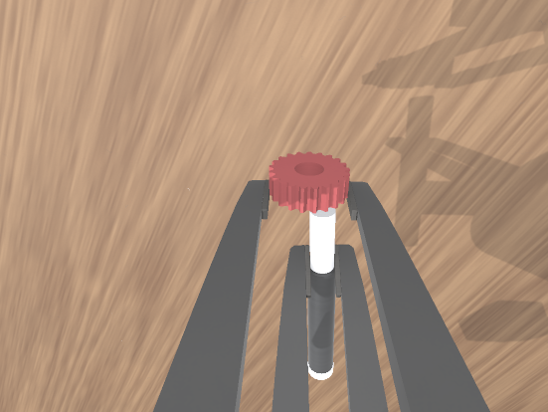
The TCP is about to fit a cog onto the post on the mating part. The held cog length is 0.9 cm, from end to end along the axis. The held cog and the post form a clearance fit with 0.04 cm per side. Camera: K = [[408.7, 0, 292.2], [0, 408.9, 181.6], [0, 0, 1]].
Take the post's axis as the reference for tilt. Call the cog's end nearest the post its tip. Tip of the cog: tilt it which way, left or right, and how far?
2° to the right
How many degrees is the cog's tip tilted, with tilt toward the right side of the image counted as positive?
-2°
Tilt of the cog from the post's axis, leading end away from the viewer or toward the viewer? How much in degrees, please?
0°
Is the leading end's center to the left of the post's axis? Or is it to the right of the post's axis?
Left
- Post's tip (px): (322, 210)
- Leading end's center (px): (308, 191)
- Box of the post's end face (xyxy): [309, 203, 335, 217]
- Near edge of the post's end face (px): (322, 217)
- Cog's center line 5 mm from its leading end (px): (308, 179)
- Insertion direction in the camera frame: [0.02, 0.87, 0.49]
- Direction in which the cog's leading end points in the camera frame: [-0.02, 0.87, 0.49]
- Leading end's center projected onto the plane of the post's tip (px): (308, 210)
